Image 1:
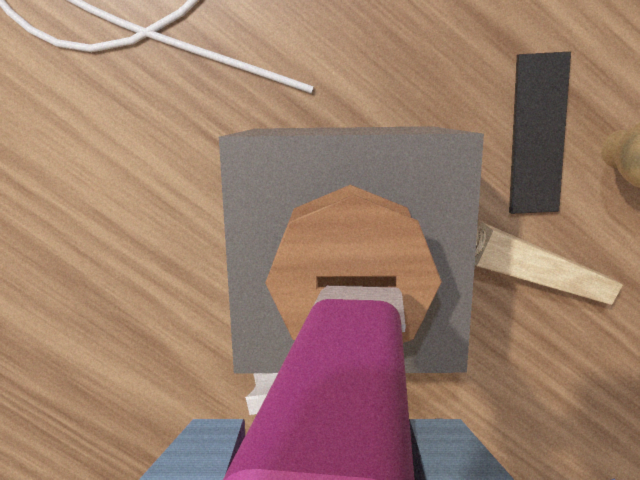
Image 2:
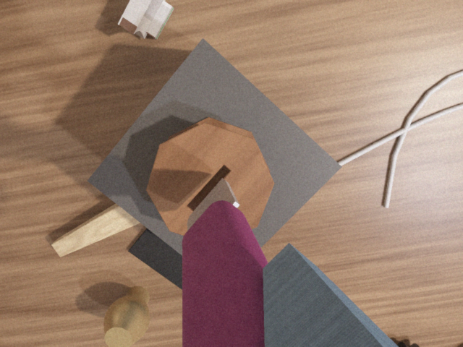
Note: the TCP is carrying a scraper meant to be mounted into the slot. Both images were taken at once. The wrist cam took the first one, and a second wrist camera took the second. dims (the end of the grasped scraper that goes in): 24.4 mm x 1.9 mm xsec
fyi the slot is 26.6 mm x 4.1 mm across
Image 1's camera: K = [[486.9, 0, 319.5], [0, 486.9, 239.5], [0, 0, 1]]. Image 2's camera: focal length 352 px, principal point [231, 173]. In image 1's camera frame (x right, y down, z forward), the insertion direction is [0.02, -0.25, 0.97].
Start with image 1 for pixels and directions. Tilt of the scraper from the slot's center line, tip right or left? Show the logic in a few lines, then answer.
Tip at [362, 288]
50 mm back along its center line: [350, 346]
If it were straight, that would be at [377, 367]
The difference has a component of 22.7 px left
At about 4.56 px/mm, that's 22.7 / 4.56 = 5.0 mm
Its back end leans asin(5.0 / 50) = 6° that way, so its tip points right
Answer: Right
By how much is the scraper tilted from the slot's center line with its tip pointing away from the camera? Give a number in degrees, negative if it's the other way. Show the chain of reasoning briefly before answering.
If it were straight, the scraper would be seen about 21° from end-on
It's seen about 15° from end-on
Its back end leans 21 - 15 = 6° towards the camera, so its tip points away from the camera
Answer: 6
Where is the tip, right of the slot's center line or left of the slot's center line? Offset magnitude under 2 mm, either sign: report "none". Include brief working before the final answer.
Tip at [362, 288], slot at [356, 282]
Gap along the axis ≈ 8.0 mm
Pushed straight in, it lands at [360, 279]
Its miss has a component of 4.4 px right
Scale that way ≈ 2.98 px/mm
Offset = 4.4 / 2.98 = 1.5 mm
Answer: none
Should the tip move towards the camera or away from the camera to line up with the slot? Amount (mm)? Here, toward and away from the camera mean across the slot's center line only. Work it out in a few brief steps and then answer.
Image 1: tip at [362, 288], slot at [356, 282]
Image 2: tip at [206, 197], slot at [208, 188]
Let g be the gap along the axis, d the offset away from image 1's camera, and s the offset to the right in image 1
s ≈ 1.5 mm
In image 1 it looks 2.0 mm out along the axis: 0.34 g + 0.94 d - 0.01 s = 2.0
In image 2 it looks 4.0 mm out along the axis: 0.31 g - 0.26 d + 0.91 s = 4.0
Solving: g = 7.9 mm, d = -0.7 mm
Answer: Away, 0.7 mm
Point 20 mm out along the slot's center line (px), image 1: [360, 305]
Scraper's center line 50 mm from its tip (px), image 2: [217, 246]
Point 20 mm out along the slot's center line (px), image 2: [204, 203]
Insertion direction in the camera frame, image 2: [0.02, -0.25, 0.97]
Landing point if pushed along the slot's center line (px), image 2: [207, 192]
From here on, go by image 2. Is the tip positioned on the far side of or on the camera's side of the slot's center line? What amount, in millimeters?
Far side, 1.6 mm
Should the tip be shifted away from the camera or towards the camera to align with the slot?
Towards
